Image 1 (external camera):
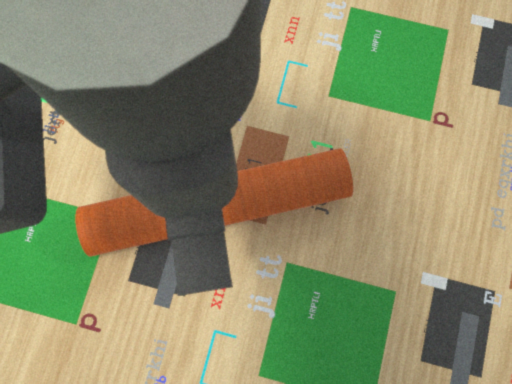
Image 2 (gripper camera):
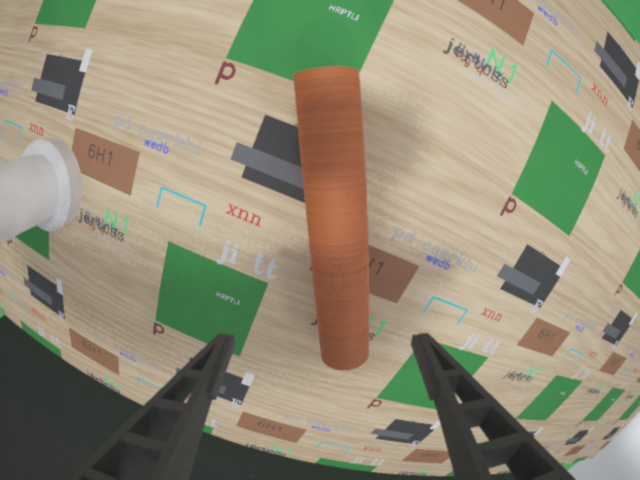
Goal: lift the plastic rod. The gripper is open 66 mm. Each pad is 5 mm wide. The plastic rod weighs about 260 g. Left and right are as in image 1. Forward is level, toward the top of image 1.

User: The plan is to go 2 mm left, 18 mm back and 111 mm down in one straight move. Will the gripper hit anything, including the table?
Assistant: Yes.
